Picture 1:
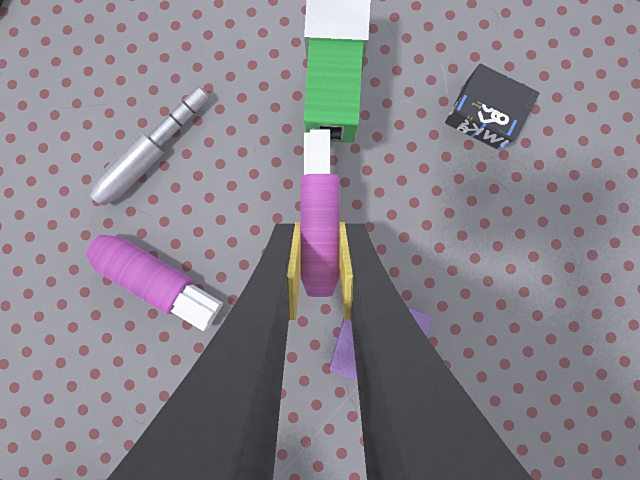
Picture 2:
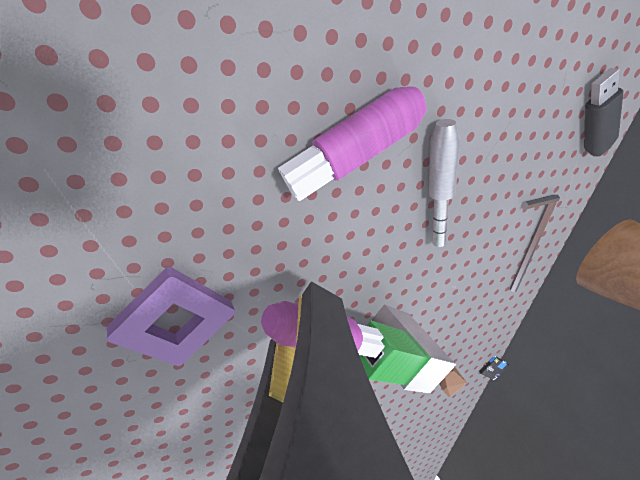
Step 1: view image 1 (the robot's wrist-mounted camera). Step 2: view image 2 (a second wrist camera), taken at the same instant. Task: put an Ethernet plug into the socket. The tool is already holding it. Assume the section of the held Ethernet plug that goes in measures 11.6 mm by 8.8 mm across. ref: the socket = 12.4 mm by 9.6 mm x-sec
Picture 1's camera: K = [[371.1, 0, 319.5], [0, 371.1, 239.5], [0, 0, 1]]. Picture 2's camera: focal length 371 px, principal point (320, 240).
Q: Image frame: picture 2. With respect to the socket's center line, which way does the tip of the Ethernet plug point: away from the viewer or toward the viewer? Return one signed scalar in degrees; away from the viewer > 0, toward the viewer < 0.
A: -4
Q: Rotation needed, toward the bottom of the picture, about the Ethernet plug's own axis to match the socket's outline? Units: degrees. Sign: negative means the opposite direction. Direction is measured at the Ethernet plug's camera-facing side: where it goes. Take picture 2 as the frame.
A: -1
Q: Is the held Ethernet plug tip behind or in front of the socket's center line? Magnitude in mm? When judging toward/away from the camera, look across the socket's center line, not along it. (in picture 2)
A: in front, 1.8 mm
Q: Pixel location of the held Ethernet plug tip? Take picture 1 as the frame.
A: (320, 134)
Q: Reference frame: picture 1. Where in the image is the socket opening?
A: (330, 133)
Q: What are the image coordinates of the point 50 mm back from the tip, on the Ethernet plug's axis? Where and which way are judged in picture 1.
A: (320, 278)
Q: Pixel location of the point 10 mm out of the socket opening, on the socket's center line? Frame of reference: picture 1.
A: (329, 161)
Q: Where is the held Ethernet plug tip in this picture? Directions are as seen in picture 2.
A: (373, 342)
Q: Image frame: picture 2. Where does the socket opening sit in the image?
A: (369, 349)
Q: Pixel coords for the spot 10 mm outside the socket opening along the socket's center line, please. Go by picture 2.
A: (355, 345)
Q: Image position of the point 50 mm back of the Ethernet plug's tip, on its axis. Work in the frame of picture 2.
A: (282, 322)
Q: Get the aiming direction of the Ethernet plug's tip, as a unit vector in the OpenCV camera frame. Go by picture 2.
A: [0.75, 0.31, 0.59]
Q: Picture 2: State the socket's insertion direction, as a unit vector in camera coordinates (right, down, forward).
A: [0.69, 0.33, 0.64]
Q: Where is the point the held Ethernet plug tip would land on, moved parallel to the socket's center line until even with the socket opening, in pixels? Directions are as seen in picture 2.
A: (374, 342)
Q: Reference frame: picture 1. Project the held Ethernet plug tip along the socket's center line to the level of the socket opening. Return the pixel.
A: (320, 133)
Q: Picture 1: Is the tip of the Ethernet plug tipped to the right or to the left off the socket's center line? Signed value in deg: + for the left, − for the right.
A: +4
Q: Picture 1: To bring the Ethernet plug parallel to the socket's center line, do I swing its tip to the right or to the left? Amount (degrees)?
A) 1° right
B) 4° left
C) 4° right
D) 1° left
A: C
